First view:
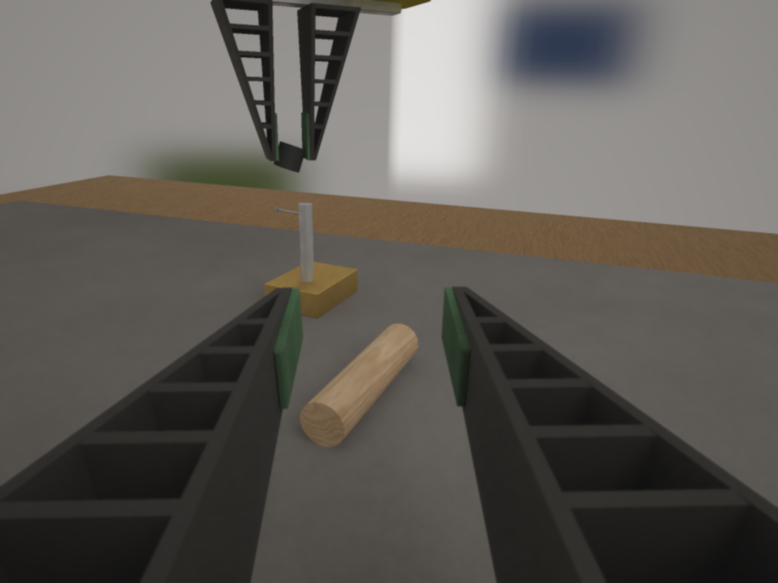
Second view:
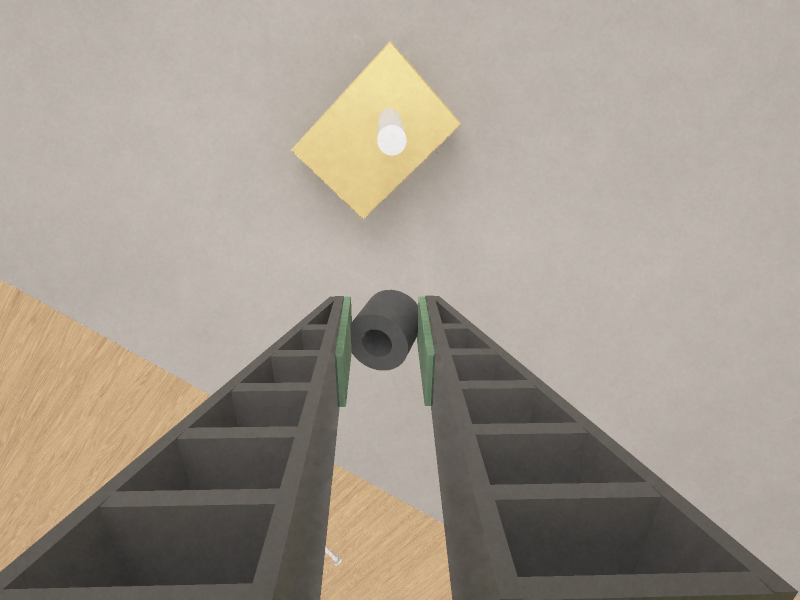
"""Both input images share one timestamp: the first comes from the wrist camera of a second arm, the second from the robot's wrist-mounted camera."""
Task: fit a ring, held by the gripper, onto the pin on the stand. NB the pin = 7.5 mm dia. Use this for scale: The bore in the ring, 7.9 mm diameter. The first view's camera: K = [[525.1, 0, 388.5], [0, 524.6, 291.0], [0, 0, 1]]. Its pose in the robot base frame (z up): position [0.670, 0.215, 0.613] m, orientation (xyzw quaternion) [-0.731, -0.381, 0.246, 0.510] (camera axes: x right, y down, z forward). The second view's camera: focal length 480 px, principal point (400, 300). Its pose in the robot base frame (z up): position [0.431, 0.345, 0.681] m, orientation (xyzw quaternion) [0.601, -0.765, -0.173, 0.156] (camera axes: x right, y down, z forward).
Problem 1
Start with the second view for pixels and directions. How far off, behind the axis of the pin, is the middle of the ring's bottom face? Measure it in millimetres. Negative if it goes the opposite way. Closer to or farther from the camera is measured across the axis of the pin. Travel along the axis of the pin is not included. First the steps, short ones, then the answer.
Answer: The second view: leading end at (394, 316), pin at (391, 140)
The first view: leading end at (286, 168), pin at (305, 204)
Let g be the gap along the axis, d the offset away from the second view's camera, and s the offset to the right in the second view
s ≈ -1.9 mm
In the second view it looks 45.3 mm out along the axis: 0.15 g + 0.99 d + 0.05 s = 45.3
In the first view it looks 21.5 mm out along the axis: 0.98 g + 0.19 d - 0.06 s = 21.5
Solving: g = 13.3 mm, d = 43.8 mm
=> 43.8
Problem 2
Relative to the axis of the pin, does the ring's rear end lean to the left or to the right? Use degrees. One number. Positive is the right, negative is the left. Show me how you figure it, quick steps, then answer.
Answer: Leading end at (394, 316)
10 mm back along its center line: (382, 334)
If it were straight, that would be at (395, 335)
The difference has a component of 12.7 px to the left
At about 3.92 px/mm, that's 12.7 / 3.92 = 3.2 mm
Its rear end leans asin(3.2 / 10) = 19° that way, so its leading end points to the right
=> -19
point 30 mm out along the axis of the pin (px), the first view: (303, 147)
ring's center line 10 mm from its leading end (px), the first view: (291, 152)
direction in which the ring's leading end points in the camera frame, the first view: [-0.32, 0.92, 0.21]
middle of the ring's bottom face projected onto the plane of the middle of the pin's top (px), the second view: (393, 294)
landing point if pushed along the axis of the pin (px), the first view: (287, 189)
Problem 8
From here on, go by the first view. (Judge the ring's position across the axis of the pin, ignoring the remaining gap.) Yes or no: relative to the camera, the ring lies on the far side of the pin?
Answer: Yes
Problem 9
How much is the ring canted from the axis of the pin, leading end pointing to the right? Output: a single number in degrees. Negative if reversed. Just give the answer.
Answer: -18
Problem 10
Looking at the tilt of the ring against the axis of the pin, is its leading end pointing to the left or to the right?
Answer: left
